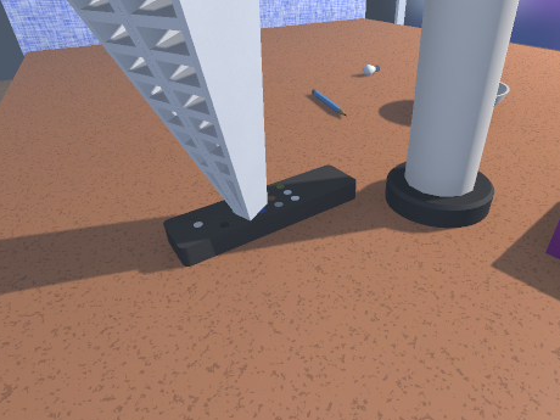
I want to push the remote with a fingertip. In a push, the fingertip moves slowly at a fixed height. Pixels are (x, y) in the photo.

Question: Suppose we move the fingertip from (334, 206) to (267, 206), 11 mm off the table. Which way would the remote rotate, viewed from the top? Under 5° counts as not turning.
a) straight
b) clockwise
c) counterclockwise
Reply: c
